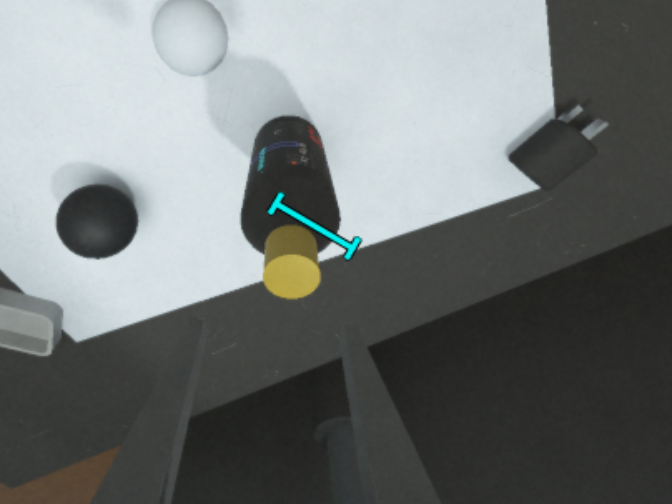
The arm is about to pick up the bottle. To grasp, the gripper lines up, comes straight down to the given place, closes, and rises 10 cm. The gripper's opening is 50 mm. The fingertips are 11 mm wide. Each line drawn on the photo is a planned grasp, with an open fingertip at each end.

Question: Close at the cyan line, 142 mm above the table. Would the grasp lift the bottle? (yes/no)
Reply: no
